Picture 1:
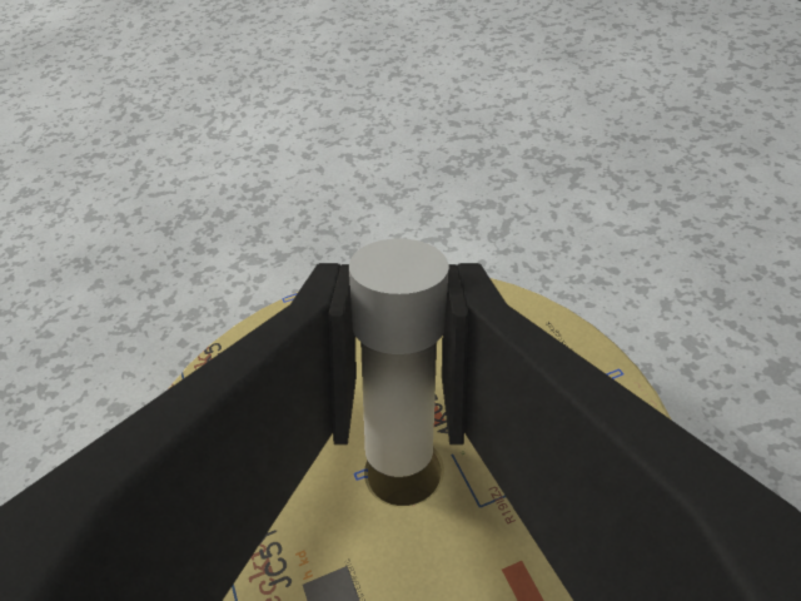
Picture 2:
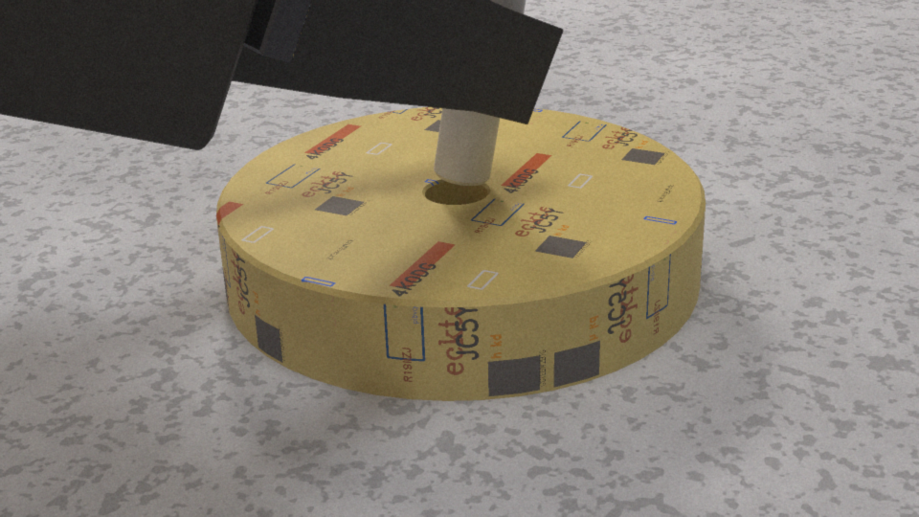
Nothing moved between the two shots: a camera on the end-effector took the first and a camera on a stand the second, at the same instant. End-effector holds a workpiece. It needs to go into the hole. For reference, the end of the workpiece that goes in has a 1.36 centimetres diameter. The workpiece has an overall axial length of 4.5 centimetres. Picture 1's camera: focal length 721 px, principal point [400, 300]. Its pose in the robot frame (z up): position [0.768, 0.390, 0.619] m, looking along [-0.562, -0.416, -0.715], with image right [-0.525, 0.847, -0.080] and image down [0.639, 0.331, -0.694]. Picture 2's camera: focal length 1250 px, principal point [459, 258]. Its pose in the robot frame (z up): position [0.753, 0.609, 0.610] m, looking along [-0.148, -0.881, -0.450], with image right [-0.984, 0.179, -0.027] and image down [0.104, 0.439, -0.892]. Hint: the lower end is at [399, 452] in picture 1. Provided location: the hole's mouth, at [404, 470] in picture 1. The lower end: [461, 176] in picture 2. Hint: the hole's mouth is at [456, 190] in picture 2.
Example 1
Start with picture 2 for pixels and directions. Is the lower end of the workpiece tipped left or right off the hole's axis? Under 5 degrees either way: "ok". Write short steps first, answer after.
Lower end at [461, 176]
10 mm back along its center line: [467, 136]
If it were straight, that would be at [460, 136]
The difference has a component of 7.5 px right
At about 4.28 px/mm, that's 7.5 / 4.28 = 1.8 mm
Its tail end leans asin(1.8 / 10) = 10° that way, so its lower end points left
Answer: Left
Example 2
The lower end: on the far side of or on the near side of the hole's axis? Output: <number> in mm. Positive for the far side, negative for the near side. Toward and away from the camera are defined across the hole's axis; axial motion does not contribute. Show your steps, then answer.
Picture 2: lower end at [461, 176], hole at [456, 190]
Picture 1: lower end at [399, 452], hole at [404, 470]
Let g be the gap along the axis, d the offset away from picture 2's camera, and s the offset to the right in picture 2
s ≈ 1.3 mm
In picture 2 it looks 3.4 mm out along the axis: 0.92 g + 0.4 d = 3.4
In picture 1 it looks -0.5 mm across the axis (right is positive): -0.66 d + 0.75 s = -0.5
Solving: g = 2.7 mm, d = 2.2 mm
Answer: +2.2
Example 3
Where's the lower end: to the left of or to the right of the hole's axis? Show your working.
Lower end at [461, 176], hole at [456, 190]
Gap along the axis ≈ 2.8 mm
Pushed straight in, it lands at [461, 187]
Its miss has a component of 5.5 px right
Scale that way ≈ 4.22 px/mm
Offset = 5.5 / 4.22 = 1.3 mm
Answer: Right
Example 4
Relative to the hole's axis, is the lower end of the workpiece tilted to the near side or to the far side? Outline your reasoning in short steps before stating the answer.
If it were straight, the workpiece would be seen about 67° from end-on
It's seen about 70° from end-on
Its tail end leans 70 - 67 = 3° to the far side, so its lower end points to the near side
Answer: Near side
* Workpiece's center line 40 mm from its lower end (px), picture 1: [398, 291]
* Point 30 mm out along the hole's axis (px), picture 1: [390, 378]
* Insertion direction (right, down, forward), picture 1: [0.08, 0.69, 0.72]
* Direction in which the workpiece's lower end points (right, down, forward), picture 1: [0.00, 0.80, 0.59]
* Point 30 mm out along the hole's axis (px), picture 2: [452, 68]
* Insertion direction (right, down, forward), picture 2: [0.03, 0.89, 0.45]
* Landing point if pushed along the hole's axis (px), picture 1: [400, 460]
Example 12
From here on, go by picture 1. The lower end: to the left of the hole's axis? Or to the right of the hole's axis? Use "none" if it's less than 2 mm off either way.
none
